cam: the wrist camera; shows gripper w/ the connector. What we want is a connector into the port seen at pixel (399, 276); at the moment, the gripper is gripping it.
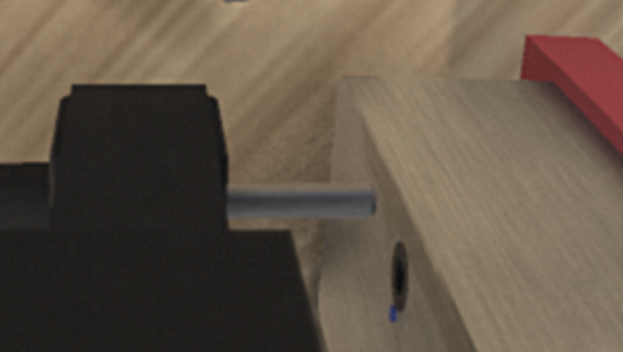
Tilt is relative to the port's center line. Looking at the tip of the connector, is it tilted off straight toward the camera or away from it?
Toward

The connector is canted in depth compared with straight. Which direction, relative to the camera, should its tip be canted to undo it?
Away from the camera

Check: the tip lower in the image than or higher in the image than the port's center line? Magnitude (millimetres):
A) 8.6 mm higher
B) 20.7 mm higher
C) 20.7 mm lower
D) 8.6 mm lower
A

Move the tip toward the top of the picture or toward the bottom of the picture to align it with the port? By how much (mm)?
8.6 mm down

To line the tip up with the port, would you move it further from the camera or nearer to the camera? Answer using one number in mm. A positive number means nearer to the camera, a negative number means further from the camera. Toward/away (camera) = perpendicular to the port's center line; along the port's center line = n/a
1.8
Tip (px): (375, 200)
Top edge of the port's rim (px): (399, 257)
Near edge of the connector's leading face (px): (376, 200)
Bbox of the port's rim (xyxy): [395, 257, 404, 295]
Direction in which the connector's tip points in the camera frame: [0.99, 0.00, -0.12]
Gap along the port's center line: 2.4 mm
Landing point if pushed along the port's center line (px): (396, 200)
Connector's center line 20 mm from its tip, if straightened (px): (201, 200)
